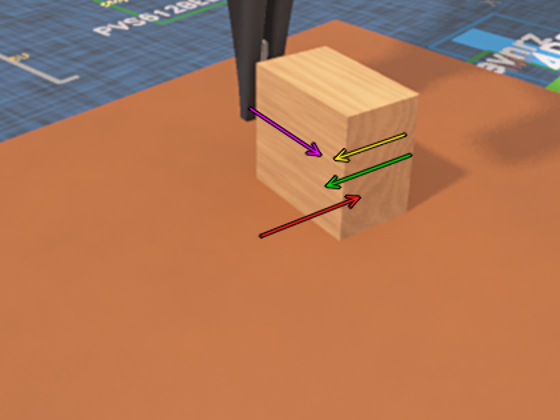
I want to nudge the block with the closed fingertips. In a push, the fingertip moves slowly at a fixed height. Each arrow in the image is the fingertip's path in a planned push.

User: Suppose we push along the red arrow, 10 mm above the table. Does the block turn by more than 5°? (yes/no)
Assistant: yes

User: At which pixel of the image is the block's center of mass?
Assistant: (332, 139)

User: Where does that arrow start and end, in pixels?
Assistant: From (261, 236) to (358, 197)
